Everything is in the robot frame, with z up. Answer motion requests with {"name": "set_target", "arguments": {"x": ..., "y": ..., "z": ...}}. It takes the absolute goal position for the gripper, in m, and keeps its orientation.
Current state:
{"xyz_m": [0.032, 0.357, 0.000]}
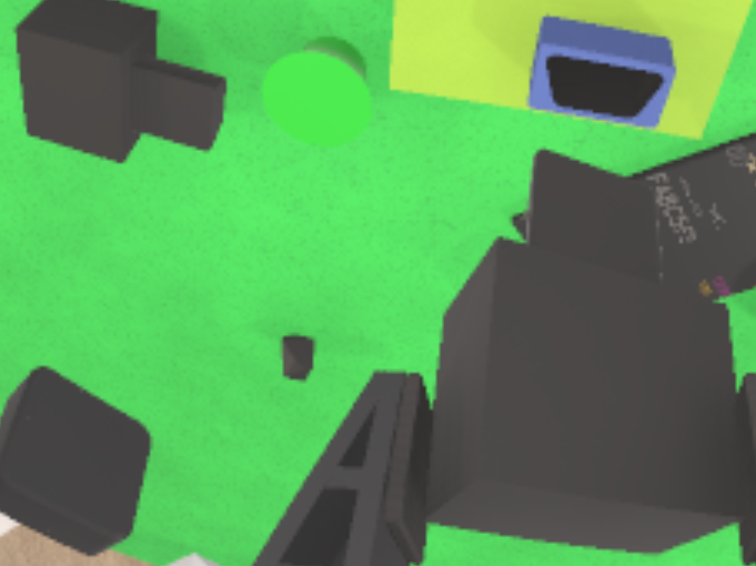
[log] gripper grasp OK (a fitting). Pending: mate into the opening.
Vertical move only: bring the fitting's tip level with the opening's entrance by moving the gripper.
{"name": "set_target", "arguments": {"x": 0.032, "y": 0.357, "z": -0.029}}

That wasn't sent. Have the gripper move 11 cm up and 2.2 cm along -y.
{"name": "set_target", "arguments": {"x": 0.032, "y": 0.335, "z": 0.110}}
